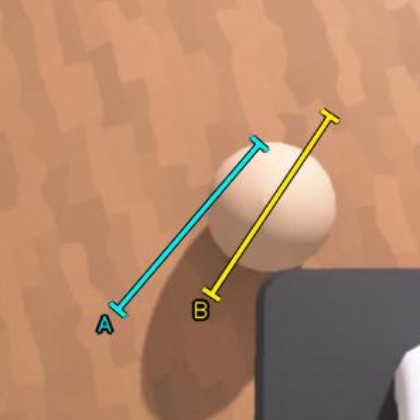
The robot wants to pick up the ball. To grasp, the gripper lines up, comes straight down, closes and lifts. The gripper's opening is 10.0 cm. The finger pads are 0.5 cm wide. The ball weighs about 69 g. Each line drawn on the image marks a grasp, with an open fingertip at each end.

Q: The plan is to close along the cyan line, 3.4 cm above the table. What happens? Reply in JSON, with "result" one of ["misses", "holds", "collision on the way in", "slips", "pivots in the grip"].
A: {"result": "collision on the way in"}
